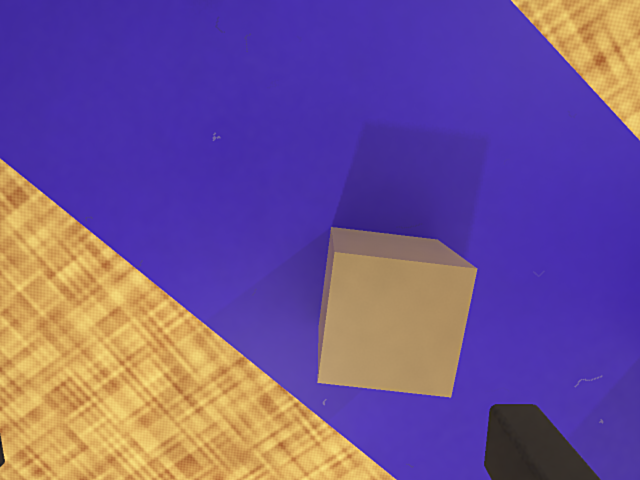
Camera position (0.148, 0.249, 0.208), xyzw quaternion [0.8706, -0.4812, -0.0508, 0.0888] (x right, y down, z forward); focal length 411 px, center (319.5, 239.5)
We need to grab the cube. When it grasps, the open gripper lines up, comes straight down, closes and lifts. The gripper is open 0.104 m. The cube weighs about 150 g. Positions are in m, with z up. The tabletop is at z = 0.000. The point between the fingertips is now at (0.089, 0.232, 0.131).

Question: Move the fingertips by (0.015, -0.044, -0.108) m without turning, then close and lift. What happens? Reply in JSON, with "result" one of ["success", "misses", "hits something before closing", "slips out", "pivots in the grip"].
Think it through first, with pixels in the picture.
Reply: Open fingertips: (271, 302) and (489, 304)
Their height above the table: 0.022 m
Way in: clear.
The fingers overlap it by 0.033 m from their tips.
Width at the pads: 0.056 m
Once gripped, the pads press on it about 5° from head-on.
Weight: about 150 g
Center of mass: (384, 302), 0.003 m horizontally from the middle of where it's gripped
The pads can hold that.
Answer: {"result": "success"}
